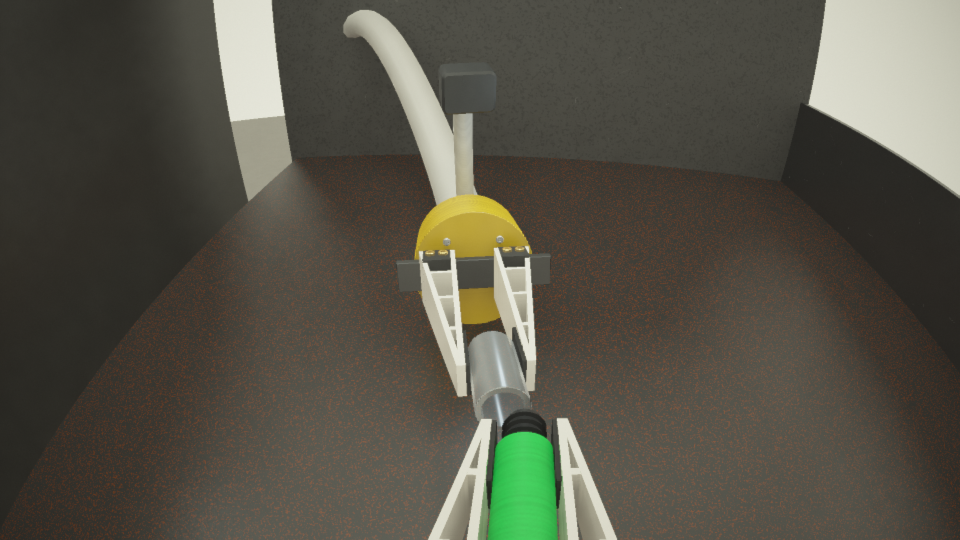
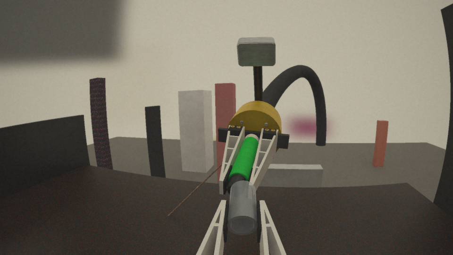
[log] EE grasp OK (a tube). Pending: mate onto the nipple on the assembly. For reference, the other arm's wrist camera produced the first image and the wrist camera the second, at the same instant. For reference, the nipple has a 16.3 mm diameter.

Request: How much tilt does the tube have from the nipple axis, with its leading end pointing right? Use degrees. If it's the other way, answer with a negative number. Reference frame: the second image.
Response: -10
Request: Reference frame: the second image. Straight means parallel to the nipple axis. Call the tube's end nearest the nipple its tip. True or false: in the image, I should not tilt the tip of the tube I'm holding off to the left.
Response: True
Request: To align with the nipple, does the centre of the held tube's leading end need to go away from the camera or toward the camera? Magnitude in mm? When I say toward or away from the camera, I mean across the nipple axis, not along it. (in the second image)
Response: away, 6 mm
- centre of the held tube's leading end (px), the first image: (503, 409)
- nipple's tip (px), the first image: (524, 421)
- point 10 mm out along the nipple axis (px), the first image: (524, 404)
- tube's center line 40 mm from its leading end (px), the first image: (491, 352)
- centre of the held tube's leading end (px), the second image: (243, 190)
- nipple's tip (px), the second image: (234, 191)
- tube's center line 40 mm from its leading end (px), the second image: (242, 225)
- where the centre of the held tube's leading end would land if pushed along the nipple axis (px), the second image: (243, 188)
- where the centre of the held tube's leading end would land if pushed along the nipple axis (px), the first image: (503, 413)
